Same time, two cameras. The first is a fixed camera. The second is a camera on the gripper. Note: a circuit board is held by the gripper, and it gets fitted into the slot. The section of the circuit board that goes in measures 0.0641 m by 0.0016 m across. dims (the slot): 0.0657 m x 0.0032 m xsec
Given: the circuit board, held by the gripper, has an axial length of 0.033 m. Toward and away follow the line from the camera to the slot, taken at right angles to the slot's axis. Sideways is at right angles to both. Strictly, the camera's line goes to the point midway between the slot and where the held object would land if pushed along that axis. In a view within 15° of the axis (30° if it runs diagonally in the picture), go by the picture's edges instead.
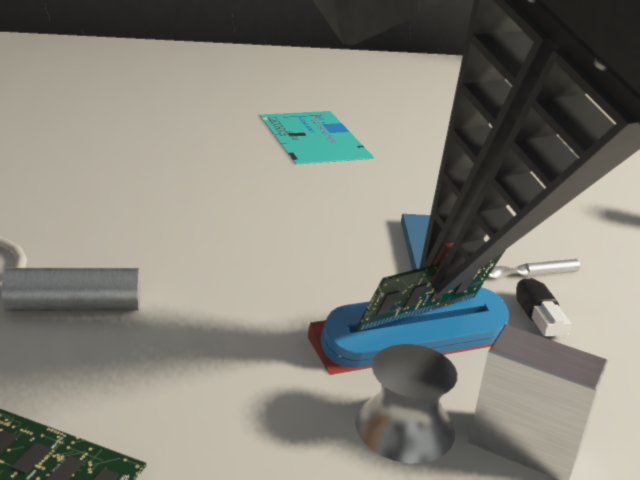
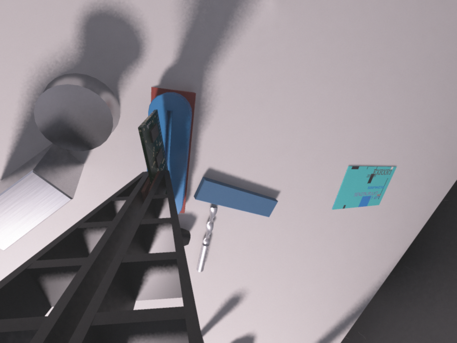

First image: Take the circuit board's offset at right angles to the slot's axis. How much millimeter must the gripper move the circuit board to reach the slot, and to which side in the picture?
2.0 mm to the right

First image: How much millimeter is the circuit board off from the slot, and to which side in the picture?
2.0 mm to the left

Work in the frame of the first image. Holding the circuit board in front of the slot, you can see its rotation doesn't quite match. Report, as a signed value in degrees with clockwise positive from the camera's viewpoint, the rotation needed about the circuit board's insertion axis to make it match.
+11 degrees

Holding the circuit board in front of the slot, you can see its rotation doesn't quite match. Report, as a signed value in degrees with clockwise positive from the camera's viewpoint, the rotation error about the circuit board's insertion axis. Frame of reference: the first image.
-11 degrees

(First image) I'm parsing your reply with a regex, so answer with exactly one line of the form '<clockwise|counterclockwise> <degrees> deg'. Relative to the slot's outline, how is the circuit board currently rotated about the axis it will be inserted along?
counterclockwise 11 deg

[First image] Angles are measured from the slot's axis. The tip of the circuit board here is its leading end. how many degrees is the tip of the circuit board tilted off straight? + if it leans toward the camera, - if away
+4°

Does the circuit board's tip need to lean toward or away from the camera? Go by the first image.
It needs to lean away from the camera.

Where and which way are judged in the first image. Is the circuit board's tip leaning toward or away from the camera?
It's leaning toward the camera.

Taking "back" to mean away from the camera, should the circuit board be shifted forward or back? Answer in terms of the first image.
back

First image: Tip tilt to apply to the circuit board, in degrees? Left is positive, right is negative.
-5°

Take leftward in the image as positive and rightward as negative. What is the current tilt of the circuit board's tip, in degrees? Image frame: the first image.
5°

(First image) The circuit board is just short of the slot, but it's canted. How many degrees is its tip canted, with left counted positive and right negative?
+5°
